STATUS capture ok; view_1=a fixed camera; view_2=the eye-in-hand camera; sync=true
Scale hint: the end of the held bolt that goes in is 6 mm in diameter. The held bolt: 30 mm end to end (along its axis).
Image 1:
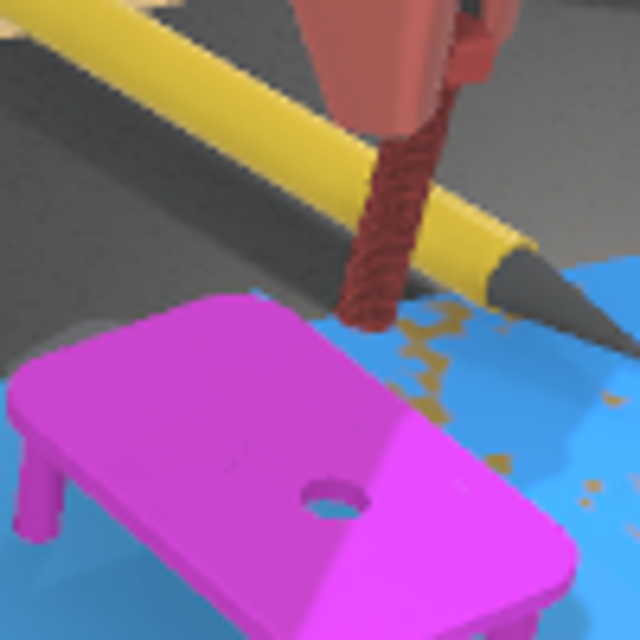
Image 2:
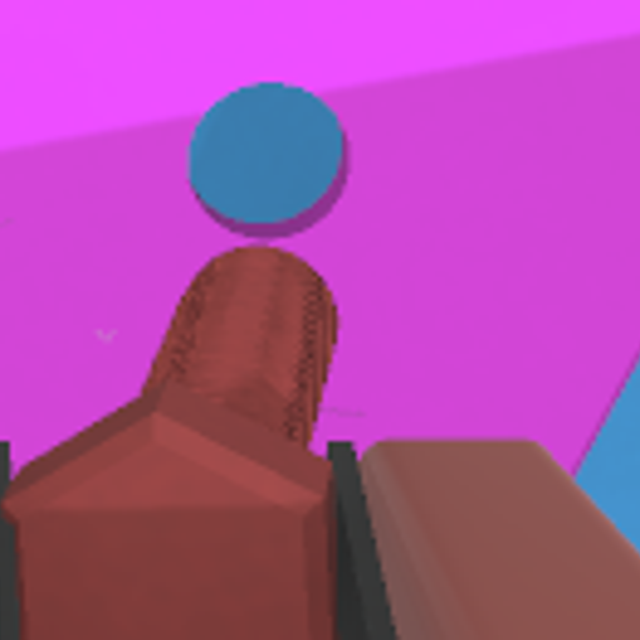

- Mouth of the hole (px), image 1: [334, 498]
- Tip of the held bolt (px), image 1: [363, 320]
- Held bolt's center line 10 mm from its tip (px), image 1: [389, 225]
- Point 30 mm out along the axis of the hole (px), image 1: [384, 244]
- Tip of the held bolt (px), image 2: [259, 318]
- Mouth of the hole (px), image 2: [268, 161]
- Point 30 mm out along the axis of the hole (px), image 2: [357, 363]
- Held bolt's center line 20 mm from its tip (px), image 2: [202, 485]
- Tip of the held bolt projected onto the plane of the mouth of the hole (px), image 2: [213, 193]
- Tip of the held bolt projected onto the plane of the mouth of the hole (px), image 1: [332, 482]
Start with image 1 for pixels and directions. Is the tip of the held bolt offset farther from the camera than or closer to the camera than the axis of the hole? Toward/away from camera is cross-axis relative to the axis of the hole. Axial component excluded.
Farther
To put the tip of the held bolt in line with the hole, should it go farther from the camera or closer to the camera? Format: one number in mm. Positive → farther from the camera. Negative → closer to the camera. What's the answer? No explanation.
-2.6
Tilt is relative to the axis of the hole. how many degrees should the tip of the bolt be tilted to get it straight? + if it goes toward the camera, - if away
-10°
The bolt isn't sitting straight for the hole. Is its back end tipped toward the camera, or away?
Away
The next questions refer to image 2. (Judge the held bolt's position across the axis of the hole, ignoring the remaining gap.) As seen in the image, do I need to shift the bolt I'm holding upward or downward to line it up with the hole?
upward
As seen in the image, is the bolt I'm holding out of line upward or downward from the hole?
downward
